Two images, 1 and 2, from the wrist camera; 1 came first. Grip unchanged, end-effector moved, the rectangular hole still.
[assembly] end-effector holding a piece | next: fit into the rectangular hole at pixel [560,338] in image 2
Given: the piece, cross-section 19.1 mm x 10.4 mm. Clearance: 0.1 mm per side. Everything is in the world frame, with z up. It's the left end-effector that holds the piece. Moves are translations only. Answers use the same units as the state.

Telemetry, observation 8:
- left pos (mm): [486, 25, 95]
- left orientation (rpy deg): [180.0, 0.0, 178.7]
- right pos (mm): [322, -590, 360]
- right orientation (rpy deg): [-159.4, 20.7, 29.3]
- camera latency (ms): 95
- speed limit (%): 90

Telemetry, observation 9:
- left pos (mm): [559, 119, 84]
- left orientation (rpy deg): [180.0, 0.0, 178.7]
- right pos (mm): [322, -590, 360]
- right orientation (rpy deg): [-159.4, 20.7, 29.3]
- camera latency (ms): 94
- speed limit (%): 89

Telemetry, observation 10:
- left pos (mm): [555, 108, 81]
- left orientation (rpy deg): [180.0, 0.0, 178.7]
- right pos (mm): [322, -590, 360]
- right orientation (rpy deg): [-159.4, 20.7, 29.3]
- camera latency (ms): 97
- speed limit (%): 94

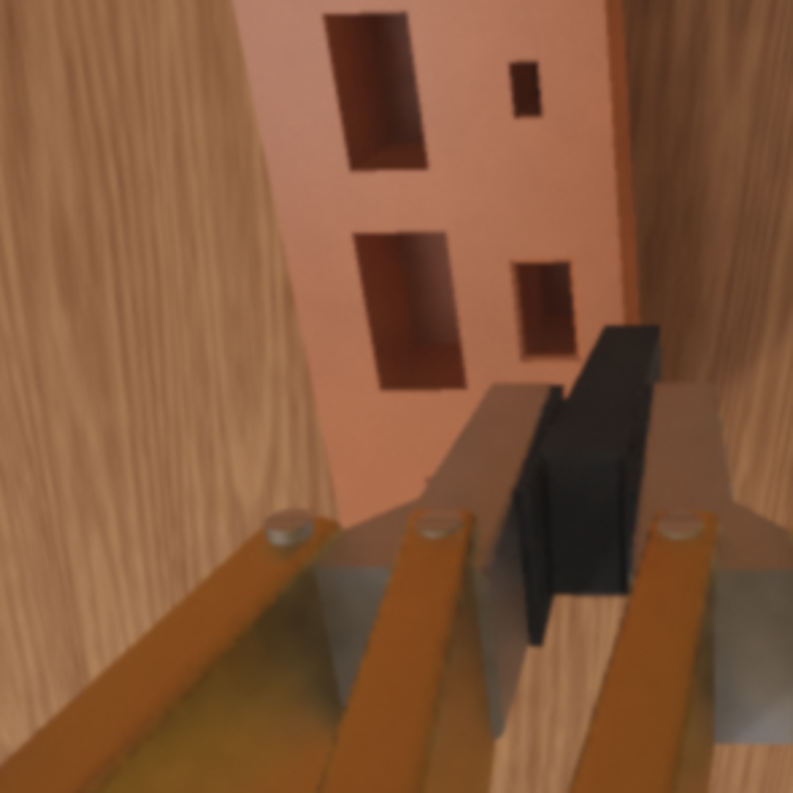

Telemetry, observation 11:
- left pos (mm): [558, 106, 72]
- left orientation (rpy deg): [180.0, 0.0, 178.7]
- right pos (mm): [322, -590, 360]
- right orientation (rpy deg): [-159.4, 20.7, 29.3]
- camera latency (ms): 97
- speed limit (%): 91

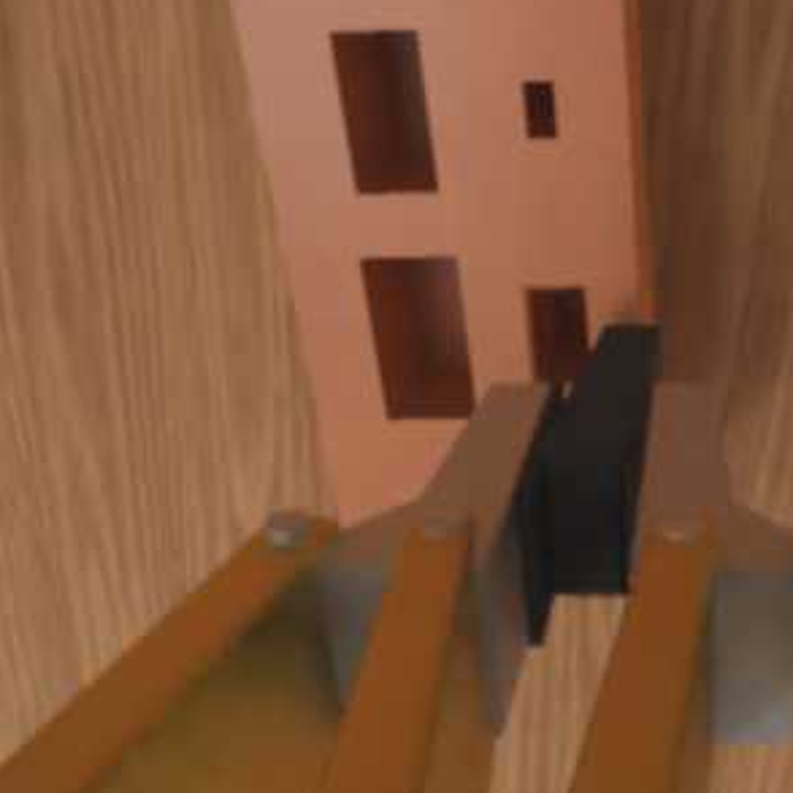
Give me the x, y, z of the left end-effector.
[558, 106, 72]
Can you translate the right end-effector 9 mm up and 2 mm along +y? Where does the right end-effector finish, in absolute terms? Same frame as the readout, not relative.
[322, -588, 369]
